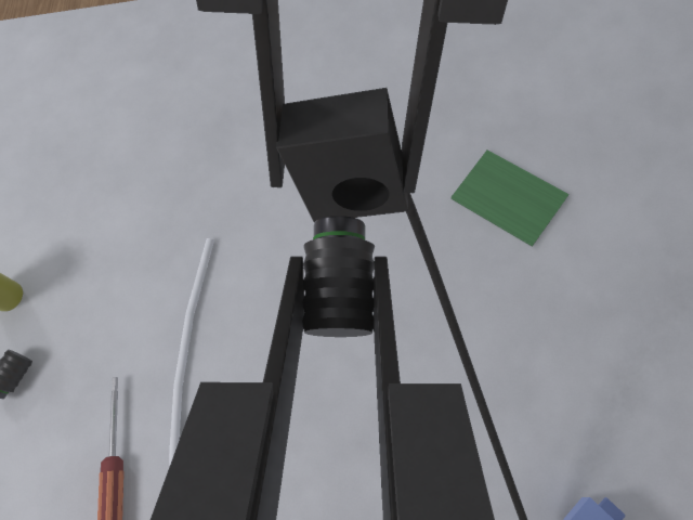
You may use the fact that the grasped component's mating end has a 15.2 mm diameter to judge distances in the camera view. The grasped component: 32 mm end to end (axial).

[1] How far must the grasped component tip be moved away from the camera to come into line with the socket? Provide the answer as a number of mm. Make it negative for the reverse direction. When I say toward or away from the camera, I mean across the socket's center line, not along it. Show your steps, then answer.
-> Leading end at (339, 223), socket at (360, 194)
Gap along the axis ≈ 10.9 mm
Pushed straight in, it lands at (340, 193)
Its miss has a component of 1.5 px toward the camera
Scale that way ≈ 1.93 px/mm
Offset = 1.5 / 1.93 = 0.8 mm
Answer: 0.8
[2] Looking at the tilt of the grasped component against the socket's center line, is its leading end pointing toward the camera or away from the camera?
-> Toward
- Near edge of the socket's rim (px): (361, 177)
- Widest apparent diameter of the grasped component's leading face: 49 px
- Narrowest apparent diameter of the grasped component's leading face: 15 px
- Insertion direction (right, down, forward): [0.01, -0.87, 0.49]
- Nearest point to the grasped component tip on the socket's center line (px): (360, 225)
